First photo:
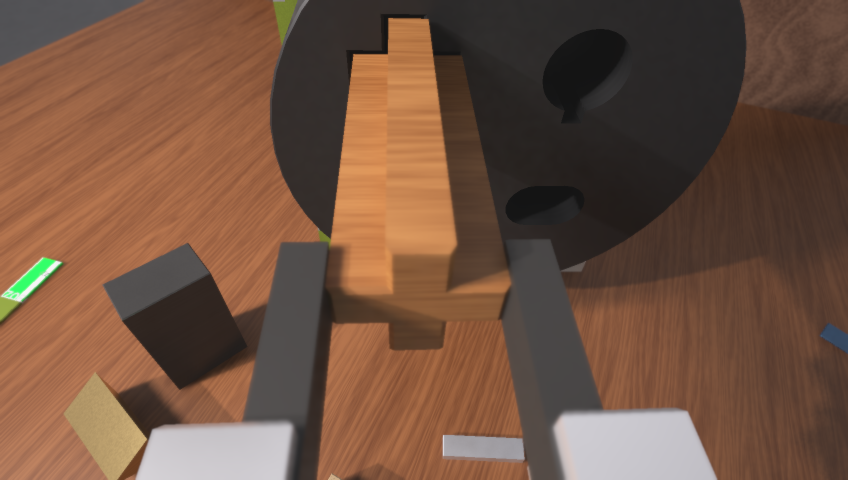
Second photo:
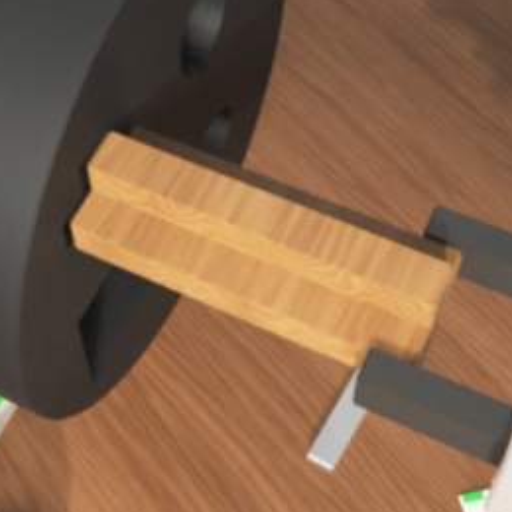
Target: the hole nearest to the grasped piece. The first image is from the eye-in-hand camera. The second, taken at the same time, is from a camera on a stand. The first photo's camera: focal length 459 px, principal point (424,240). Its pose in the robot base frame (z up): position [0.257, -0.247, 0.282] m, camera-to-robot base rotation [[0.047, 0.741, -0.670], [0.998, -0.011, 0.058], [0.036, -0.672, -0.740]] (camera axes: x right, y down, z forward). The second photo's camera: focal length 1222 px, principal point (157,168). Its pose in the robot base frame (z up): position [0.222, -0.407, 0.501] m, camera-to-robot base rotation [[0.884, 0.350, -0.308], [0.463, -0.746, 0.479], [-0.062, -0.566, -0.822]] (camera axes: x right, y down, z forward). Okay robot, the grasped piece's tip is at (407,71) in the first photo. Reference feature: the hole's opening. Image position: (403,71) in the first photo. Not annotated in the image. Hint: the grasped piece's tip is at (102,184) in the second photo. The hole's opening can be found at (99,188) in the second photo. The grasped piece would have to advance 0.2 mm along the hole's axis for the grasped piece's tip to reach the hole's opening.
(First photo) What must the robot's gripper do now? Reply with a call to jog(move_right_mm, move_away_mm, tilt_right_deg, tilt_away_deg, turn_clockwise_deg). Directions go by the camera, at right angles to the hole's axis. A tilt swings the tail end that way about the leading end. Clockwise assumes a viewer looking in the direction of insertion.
jog(-1.5, 0.2, 0, 0, 0)

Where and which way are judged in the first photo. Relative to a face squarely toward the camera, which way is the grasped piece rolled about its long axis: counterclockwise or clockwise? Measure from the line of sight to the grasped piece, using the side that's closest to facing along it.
Clockwise

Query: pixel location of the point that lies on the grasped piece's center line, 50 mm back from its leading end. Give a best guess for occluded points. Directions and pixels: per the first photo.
(411,153)

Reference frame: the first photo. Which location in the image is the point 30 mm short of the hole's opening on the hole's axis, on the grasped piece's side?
(405,116)

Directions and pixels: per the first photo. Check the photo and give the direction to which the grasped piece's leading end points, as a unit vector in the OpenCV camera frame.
[-0.05, -0.74, 0.67]

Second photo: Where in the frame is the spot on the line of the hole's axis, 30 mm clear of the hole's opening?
(189,225)

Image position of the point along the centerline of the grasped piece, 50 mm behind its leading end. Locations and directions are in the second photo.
(254,246)

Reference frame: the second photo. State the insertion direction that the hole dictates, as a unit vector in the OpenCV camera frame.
[-0.88, -0.35, 0.31]

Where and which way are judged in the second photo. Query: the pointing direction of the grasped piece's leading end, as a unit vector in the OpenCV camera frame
[-0.88, -0.35, 0.31]

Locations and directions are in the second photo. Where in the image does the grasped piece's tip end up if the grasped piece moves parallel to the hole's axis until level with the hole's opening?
(102,184)

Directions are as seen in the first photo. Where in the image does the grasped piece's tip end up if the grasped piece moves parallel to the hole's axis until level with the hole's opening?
(407,70)
